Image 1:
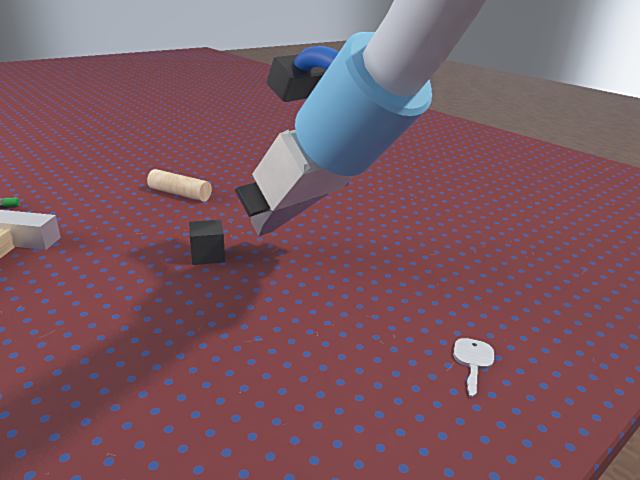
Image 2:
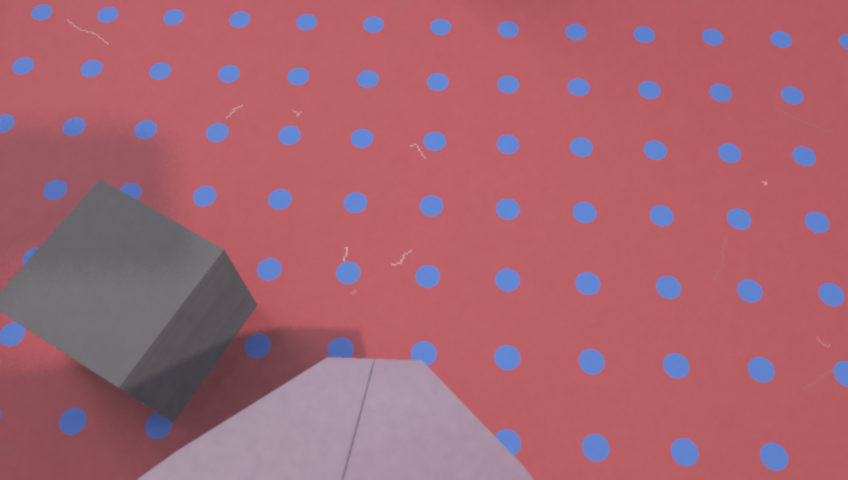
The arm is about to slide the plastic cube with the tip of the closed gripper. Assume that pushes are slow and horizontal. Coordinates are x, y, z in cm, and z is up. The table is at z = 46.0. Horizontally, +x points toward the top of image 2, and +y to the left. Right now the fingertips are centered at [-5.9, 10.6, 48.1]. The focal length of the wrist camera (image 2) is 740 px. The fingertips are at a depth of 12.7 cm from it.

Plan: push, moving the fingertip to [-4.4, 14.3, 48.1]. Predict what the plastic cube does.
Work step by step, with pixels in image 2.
The push goes from [374, 396] to [173, 311].
In image 2, it goes mostly left.
The center of mass is at [137, 304]. Projected to the push's height, it's at [124, 291].
The push's line passes through the center of mass.
Pushing left, through the center of mass, slides it with almost no turn.
Answer: It slides along with almost no turn.

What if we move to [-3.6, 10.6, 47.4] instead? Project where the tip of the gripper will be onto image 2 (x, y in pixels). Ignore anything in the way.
[380, 287]

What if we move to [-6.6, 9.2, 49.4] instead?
[464, 419]

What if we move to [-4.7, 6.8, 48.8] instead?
[599, 314]

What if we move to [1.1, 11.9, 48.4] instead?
[320, 57]
